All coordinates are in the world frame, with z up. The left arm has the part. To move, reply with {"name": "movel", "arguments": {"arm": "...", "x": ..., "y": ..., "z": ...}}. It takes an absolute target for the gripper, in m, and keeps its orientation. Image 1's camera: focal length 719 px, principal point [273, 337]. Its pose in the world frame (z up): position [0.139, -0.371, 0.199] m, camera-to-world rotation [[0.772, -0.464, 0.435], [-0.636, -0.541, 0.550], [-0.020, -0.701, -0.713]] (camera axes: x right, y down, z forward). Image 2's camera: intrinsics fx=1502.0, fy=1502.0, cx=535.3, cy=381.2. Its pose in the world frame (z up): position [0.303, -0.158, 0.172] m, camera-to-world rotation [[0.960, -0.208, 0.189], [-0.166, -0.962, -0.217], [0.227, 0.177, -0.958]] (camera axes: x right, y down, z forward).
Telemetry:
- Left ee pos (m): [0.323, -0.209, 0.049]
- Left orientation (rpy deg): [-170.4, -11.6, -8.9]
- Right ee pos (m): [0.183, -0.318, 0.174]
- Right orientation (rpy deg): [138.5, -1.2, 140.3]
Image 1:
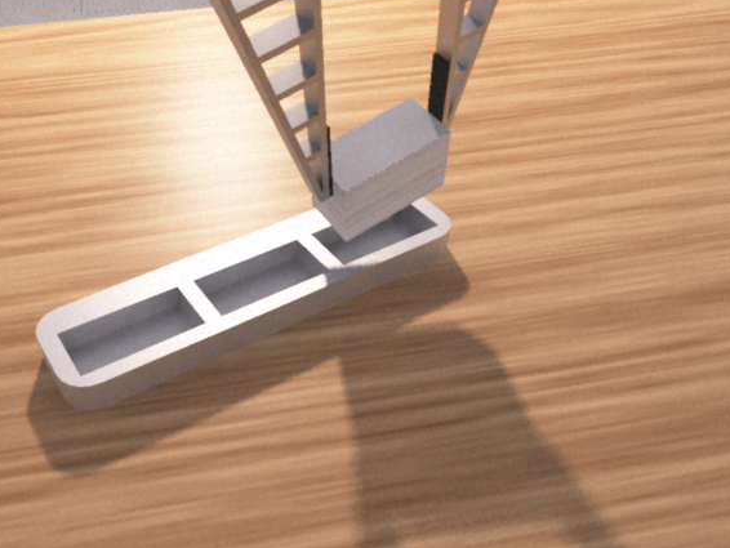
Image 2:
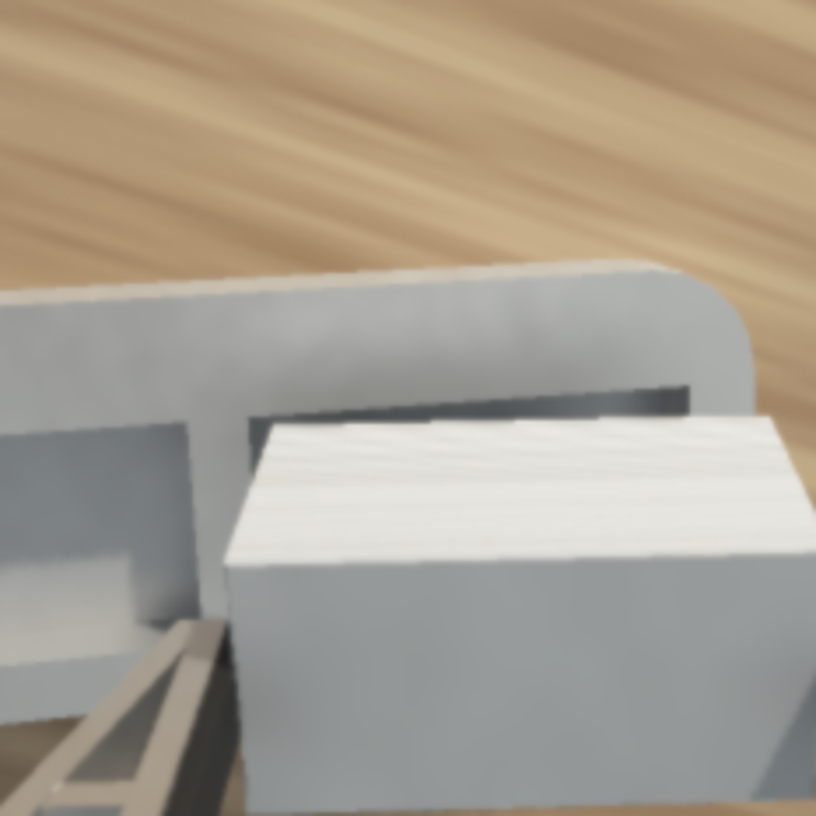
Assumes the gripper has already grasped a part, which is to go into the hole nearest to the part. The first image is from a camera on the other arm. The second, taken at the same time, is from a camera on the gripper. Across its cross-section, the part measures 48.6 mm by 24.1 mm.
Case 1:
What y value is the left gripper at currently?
-0.209

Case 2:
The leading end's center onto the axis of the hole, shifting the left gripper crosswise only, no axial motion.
{"name": "movel", "arguments": {"arm": "left", "x": 0.321, "y": -0.211, "z": 0.049}}
